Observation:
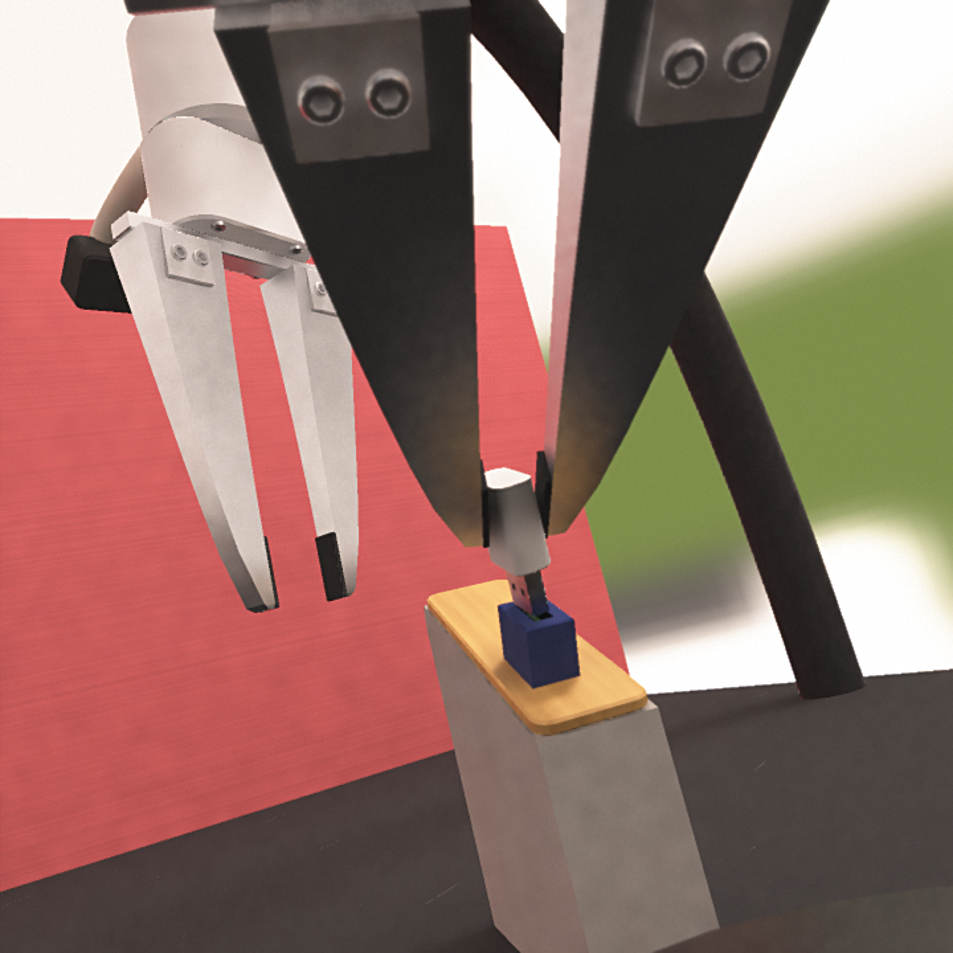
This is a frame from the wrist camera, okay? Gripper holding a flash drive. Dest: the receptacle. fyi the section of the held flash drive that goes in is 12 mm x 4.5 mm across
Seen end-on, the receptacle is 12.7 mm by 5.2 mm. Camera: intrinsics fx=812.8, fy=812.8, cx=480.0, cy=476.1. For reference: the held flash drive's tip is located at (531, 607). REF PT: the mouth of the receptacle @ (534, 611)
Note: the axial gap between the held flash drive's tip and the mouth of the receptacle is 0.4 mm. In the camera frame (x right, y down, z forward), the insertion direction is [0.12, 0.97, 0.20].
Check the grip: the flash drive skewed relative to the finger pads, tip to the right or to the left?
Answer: right

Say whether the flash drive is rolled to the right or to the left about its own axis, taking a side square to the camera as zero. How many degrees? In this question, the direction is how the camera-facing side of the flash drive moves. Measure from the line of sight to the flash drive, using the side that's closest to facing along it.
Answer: right, 21 degrees

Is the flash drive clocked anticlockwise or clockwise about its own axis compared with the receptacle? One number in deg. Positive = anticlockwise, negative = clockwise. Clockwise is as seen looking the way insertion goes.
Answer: 4

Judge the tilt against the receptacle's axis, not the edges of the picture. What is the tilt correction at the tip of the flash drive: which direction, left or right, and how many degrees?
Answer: Left, 6°

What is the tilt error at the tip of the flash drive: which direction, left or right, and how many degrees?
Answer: Right, 6°

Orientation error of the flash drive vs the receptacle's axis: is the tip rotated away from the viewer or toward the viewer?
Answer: away

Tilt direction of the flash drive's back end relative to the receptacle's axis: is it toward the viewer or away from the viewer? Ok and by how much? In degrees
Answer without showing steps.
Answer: toward, 3 degrees

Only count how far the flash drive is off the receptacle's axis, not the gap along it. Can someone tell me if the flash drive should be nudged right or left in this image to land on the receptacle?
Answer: It should be nudged right.

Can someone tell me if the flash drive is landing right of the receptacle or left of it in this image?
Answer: It's landing left of it.

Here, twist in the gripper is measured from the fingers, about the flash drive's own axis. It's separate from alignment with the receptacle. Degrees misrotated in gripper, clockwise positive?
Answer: -17°

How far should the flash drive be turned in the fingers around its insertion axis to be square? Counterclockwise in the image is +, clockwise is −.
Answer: -17°

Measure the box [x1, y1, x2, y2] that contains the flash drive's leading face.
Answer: [513, 597, 550, 617]

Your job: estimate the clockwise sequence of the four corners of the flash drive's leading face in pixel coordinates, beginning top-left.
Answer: (513, 603), (528, 597), (550, 610), (534, 617)

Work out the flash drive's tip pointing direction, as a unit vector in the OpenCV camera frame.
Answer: [0.23, 0.94, 0.24]

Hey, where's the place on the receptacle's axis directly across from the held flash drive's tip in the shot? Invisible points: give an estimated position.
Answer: (534, 609)

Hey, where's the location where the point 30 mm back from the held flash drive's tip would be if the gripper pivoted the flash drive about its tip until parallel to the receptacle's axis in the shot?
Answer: (517, 489)
